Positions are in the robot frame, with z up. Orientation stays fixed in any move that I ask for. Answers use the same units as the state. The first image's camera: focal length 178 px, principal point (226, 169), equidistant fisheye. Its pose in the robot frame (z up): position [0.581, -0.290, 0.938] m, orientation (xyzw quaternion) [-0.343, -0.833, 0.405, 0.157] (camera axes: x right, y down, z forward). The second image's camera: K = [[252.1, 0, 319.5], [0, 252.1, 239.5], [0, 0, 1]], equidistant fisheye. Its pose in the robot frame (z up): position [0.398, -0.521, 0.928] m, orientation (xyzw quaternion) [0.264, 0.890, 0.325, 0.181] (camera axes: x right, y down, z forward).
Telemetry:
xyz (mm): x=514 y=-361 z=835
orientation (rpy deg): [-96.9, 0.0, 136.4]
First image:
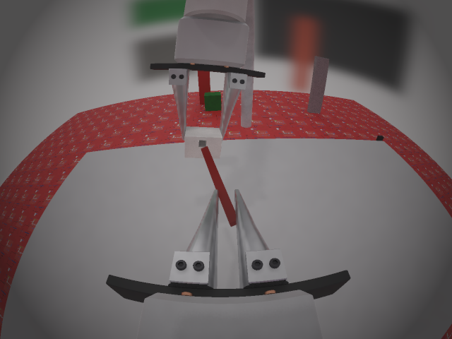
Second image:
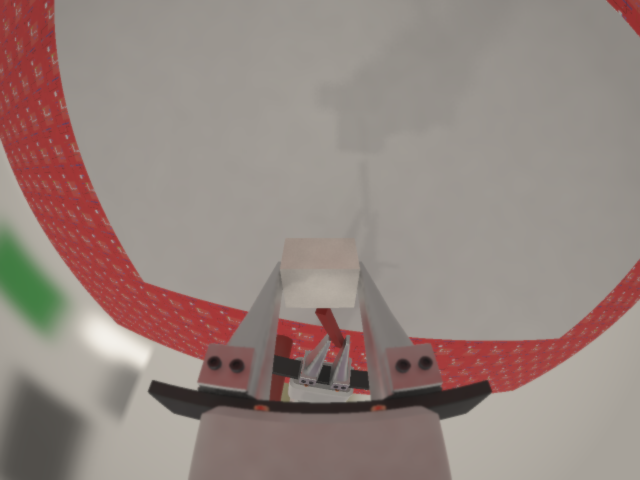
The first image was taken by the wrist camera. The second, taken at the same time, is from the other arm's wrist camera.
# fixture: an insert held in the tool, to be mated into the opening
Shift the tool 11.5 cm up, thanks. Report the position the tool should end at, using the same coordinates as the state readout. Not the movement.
x=514 y=-361 z=950
